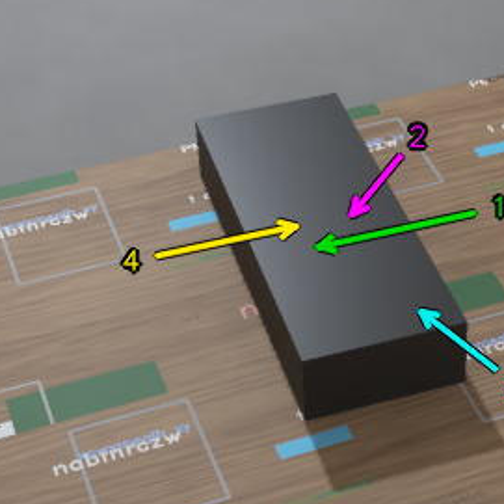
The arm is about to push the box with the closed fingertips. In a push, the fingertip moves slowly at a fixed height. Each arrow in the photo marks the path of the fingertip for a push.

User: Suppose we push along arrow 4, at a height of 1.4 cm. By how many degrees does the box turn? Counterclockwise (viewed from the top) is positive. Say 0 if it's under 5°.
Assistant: -23

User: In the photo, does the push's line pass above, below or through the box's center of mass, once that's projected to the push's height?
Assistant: Above it

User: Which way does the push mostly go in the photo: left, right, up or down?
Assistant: right

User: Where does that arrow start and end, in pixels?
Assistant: From [157, 255] to [295, 226]
